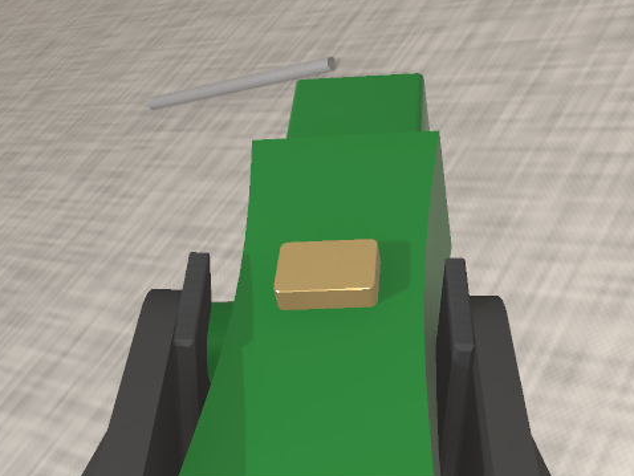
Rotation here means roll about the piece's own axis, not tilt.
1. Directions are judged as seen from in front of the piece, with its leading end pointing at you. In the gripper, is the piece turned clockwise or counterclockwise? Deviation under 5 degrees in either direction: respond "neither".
clockwise
